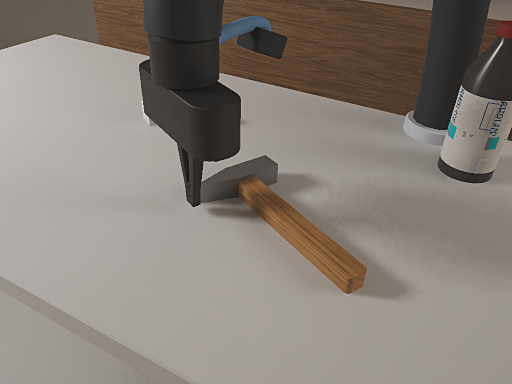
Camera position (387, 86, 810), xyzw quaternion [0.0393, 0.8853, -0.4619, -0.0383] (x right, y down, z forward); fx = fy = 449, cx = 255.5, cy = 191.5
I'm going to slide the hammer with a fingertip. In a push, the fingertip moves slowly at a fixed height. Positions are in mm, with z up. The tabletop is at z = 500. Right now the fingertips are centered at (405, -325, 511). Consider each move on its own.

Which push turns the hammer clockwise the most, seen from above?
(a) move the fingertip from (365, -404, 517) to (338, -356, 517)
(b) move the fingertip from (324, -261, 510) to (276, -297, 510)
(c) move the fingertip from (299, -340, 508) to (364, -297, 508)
(c)

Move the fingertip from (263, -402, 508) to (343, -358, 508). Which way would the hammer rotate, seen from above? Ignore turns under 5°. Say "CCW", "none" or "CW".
none

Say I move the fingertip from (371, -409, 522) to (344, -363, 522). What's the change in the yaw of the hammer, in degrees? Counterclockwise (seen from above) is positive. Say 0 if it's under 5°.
0

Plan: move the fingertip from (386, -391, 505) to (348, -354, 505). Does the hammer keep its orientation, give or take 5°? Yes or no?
No

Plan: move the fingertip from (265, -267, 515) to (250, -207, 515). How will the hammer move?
It slides along with almost no turn.

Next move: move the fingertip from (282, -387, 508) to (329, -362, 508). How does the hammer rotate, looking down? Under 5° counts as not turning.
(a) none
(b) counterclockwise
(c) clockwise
a

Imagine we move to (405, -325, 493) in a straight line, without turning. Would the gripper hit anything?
Yes.

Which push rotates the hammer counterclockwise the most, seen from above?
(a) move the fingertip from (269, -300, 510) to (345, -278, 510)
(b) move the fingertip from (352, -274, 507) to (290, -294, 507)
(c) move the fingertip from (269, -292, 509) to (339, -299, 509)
(b)

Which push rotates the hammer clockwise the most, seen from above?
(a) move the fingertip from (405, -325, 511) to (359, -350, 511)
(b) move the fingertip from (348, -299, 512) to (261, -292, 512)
(a)
